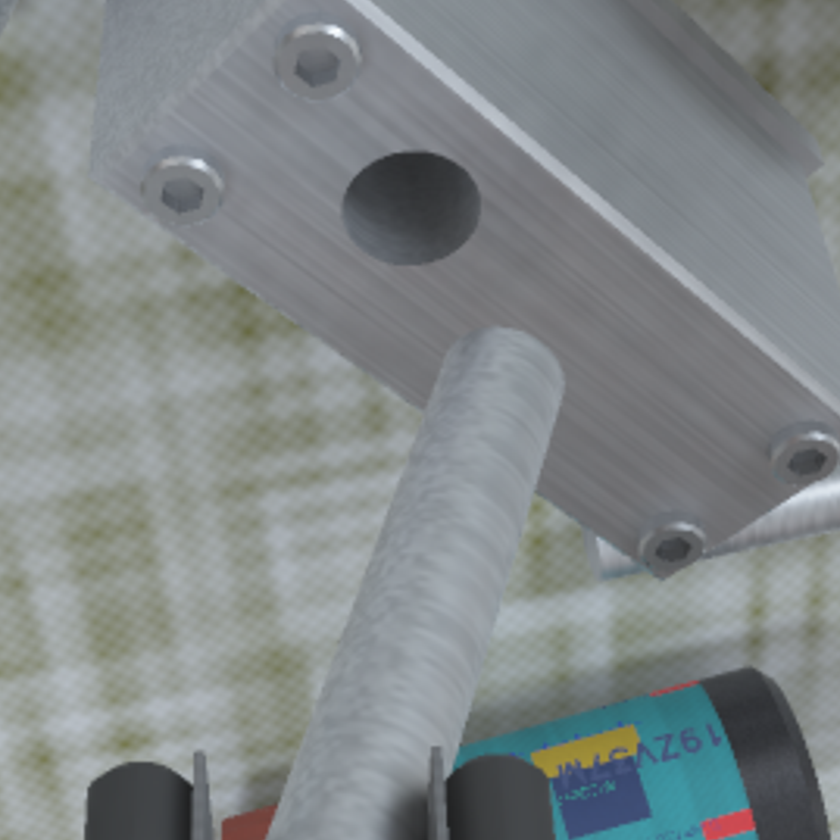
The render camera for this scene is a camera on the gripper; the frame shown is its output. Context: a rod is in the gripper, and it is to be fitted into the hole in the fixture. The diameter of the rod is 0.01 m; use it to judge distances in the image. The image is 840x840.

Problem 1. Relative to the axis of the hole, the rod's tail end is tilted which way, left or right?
Left

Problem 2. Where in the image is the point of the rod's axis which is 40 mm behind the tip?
(383, 736)

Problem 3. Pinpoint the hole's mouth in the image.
(411, 209)

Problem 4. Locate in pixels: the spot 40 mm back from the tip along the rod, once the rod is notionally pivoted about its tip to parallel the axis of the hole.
(550, 776)

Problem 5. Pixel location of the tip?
(503, 378)

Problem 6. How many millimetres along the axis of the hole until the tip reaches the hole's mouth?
13.5 mm

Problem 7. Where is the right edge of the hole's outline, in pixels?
(481, 201)

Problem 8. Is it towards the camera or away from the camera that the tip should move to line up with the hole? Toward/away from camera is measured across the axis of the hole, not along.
Towards

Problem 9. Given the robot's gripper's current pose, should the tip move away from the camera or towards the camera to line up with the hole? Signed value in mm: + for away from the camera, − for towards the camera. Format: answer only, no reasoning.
-7.3

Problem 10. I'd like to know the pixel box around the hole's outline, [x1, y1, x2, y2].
[342, 151, 480, 265]

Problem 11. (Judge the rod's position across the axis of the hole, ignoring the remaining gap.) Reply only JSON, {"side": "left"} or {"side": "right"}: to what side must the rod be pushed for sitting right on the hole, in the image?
{"side": "left"}

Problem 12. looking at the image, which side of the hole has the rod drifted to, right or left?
right

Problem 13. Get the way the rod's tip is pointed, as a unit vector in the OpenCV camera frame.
[0.25, -0.69, 0.68]

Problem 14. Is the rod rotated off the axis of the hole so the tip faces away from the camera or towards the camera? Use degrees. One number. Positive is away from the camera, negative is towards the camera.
5.8

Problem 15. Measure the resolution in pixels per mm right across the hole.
12.1

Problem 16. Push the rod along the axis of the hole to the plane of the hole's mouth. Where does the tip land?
(490, 271)
